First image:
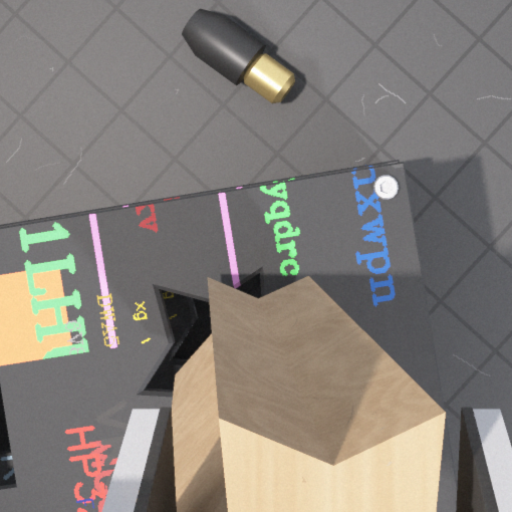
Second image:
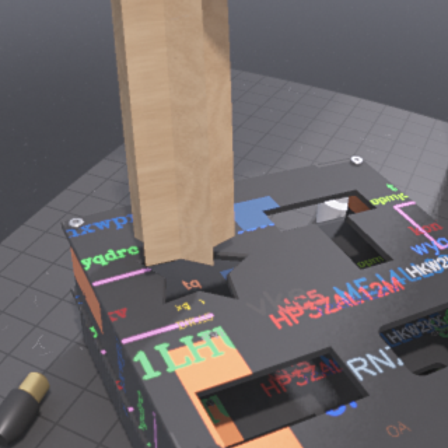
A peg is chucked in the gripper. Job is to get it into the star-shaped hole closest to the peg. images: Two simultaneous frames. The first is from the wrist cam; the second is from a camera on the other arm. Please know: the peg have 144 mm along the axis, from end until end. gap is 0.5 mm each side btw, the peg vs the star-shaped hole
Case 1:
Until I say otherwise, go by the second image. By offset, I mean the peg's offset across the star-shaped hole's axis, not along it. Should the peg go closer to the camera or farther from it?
Closer
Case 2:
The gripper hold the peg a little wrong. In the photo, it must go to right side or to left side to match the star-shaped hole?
Right side
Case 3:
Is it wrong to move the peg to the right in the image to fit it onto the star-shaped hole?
No
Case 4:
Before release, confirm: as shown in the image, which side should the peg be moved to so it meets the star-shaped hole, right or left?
Right
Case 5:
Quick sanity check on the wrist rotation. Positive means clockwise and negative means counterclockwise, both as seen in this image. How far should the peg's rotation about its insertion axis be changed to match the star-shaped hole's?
-9.4°
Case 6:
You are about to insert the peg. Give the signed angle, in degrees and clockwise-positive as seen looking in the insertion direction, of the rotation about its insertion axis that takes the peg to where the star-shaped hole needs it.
-9.4°
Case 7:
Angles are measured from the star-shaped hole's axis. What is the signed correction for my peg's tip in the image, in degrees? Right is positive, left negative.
-3.3°
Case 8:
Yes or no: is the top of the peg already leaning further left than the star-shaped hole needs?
yes
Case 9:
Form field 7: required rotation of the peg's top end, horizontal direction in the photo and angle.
Right, 3.3°
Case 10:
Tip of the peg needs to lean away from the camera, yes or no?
Yes
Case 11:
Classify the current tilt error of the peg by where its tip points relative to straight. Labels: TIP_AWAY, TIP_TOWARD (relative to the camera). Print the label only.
TIP_TOWARD
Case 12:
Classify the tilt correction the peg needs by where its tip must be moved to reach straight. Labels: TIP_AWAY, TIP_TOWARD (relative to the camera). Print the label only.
TIP_AWAY
